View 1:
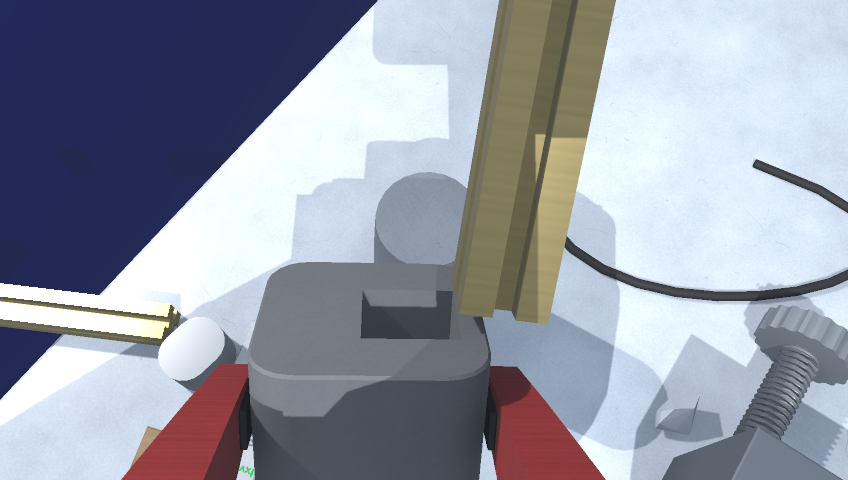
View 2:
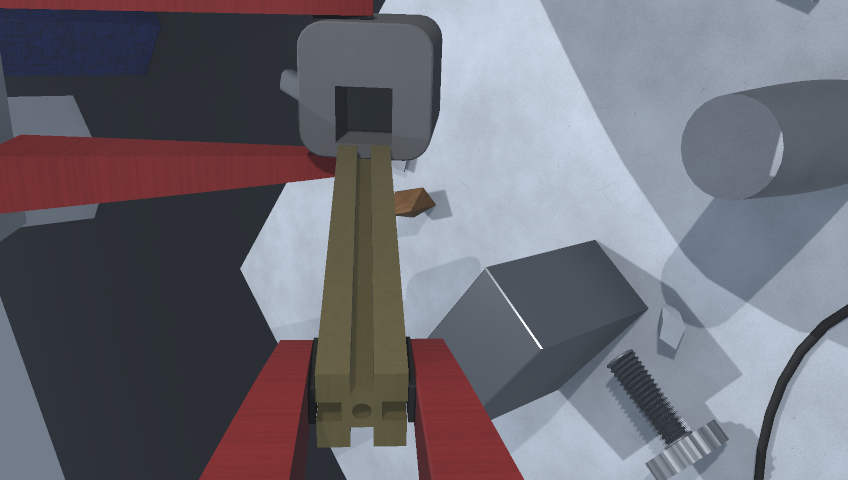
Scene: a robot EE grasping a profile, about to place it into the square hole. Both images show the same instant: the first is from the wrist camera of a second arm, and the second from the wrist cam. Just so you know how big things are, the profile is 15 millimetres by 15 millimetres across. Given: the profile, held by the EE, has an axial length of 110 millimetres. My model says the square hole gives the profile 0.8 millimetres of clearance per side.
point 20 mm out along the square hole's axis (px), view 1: (414, 207)

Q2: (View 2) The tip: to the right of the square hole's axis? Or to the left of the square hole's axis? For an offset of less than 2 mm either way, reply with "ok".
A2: ok

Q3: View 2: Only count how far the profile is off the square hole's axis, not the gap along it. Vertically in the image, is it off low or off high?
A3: Low

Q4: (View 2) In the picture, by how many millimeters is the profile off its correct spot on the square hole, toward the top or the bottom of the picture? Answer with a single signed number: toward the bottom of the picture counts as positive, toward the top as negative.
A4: +15.3 mm

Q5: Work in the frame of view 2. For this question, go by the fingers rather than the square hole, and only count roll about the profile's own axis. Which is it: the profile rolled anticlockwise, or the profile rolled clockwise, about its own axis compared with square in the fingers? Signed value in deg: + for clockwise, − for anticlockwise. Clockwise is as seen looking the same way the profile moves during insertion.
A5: 0.0
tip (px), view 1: (497, 302)

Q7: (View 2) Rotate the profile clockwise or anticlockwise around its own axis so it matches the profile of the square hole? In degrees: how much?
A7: 0.5° anticlockwise
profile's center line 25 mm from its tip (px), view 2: (363, 203)
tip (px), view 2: (364, 169)
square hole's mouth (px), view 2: (363, 116)
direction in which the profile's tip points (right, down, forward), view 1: [-0.15, 0.95, 0.27]
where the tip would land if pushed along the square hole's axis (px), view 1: (496, 313)
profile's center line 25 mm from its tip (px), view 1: (523, 162)
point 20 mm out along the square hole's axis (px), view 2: (352, 129)

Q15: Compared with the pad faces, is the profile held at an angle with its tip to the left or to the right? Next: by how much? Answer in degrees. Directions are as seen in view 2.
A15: 0.3° right

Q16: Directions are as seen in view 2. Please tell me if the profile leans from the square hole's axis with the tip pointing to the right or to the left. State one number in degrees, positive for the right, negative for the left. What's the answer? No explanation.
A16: -8.4

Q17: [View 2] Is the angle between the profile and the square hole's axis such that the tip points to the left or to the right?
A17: left
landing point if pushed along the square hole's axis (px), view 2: (365, 167)
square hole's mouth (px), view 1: (409, 313)

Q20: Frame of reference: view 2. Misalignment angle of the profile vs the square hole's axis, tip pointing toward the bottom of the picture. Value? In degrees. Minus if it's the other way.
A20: -6.7

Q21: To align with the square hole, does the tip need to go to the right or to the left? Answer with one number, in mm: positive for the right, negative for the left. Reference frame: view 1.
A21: -15.1

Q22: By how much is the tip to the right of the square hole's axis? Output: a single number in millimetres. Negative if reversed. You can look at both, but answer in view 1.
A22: 15.1
